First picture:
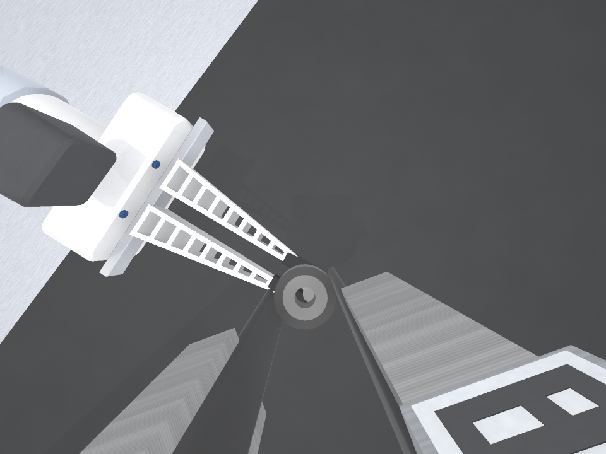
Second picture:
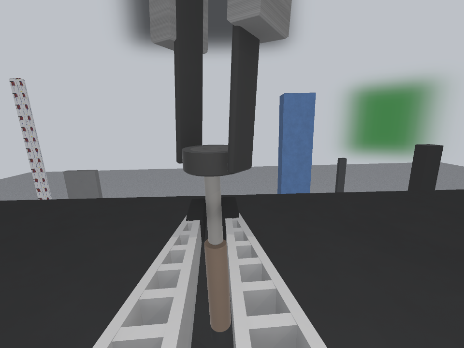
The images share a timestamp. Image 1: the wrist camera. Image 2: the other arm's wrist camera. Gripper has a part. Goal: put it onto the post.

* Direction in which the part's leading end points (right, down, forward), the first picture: [0.01, 0.05, 1.00]
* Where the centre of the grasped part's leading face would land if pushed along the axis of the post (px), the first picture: (305, 292)
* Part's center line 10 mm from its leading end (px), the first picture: (305, 297)
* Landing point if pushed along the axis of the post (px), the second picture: (212, 170)
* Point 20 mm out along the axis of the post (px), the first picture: (311, 303)
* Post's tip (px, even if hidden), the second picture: (211, 168)
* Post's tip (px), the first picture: (311, 294)

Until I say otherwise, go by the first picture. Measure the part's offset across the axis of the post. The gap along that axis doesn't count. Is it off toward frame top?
Yes

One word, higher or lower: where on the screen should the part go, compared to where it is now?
lower
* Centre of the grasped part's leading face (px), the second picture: (212, 169)
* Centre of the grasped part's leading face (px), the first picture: (305, 292)
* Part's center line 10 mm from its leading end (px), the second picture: (212, 150)
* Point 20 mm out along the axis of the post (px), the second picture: (209, 131)

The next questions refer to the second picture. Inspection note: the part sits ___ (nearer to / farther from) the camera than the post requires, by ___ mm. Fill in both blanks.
Nearer to, 3 mm
